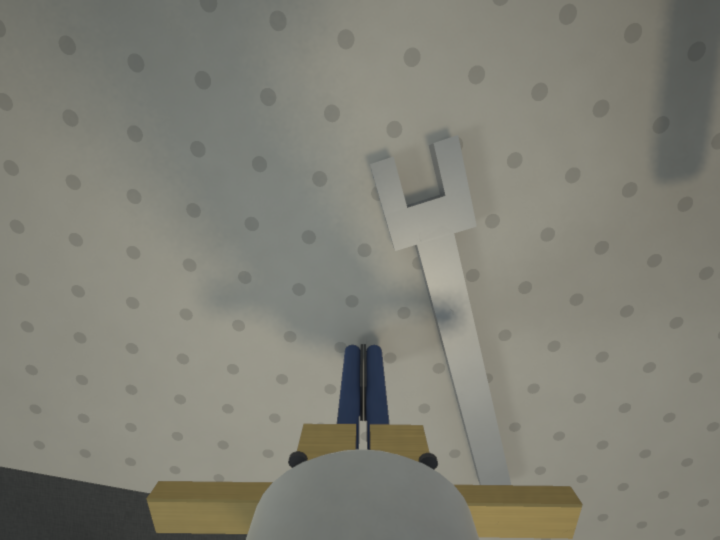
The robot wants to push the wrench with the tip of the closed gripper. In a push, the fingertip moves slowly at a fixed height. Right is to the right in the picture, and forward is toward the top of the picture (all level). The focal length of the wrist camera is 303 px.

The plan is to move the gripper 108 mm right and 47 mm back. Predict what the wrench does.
It slides, and turns counterclockwise by about 25° (seen from above).
